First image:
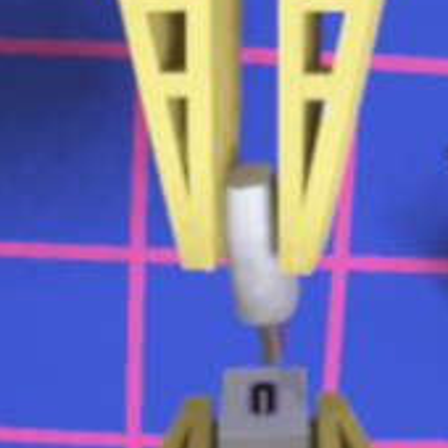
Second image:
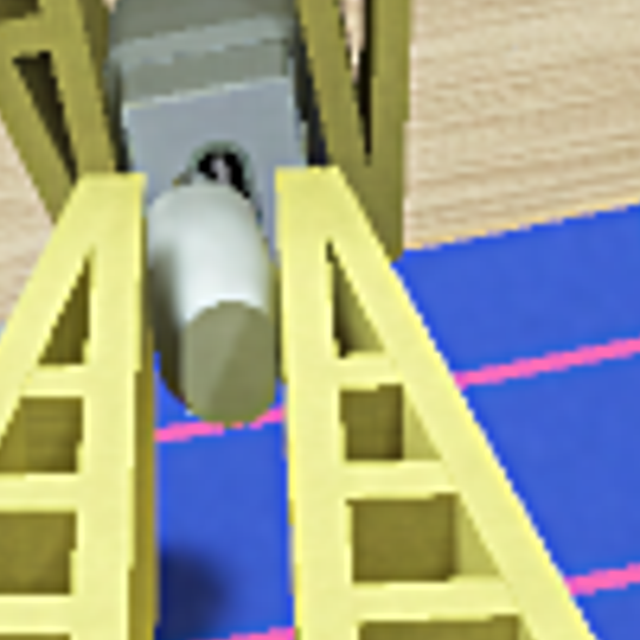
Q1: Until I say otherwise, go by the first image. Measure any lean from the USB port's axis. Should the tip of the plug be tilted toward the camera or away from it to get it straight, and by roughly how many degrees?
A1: Toward the camera, 3°
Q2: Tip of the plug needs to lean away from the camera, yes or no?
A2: No
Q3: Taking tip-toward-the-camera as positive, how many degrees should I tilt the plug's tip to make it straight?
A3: 3 degrees
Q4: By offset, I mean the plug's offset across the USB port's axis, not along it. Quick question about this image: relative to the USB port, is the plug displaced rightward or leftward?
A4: It's displaced rightward.
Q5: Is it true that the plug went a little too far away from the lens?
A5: No
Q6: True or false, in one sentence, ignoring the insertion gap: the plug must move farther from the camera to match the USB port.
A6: True, it must move farther from the camera.
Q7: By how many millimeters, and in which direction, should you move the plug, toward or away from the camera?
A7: 2.7 mm away from the camera
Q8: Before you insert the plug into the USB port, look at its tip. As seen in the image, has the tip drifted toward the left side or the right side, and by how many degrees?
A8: The right side, 6 degrees
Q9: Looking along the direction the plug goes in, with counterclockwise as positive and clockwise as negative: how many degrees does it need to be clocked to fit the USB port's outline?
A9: 9°
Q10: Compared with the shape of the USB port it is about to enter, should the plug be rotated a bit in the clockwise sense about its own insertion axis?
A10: No
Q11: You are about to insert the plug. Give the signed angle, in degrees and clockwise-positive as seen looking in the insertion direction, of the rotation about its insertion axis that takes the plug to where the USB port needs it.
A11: -9°
